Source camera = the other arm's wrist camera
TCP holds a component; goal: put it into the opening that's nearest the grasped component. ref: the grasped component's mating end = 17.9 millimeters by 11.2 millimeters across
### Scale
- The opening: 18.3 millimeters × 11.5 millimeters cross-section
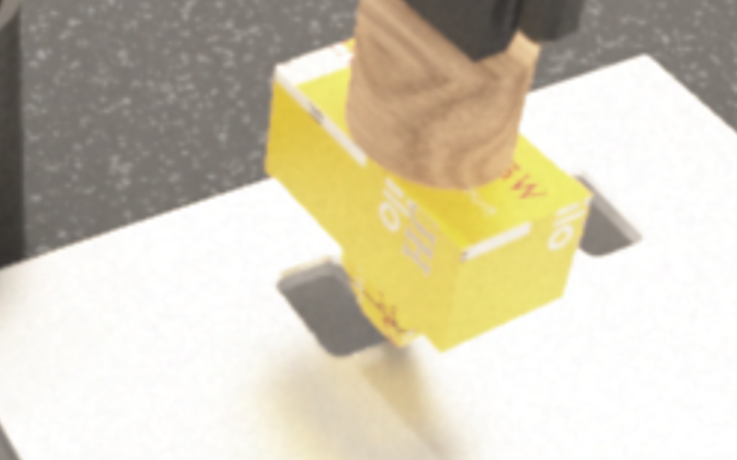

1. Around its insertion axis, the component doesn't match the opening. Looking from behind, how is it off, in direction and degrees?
Counter-clockwise by 3°

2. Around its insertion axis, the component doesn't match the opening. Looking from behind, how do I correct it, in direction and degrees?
Clockwise by 3°

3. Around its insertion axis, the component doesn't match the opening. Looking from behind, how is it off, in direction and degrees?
Counter-clockwise by 3°

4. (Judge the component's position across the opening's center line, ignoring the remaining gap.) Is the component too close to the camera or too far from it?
Too close

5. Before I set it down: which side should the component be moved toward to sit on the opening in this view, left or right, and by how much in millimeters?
Left, 9 millimeters

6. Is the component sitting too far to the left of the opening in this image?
No
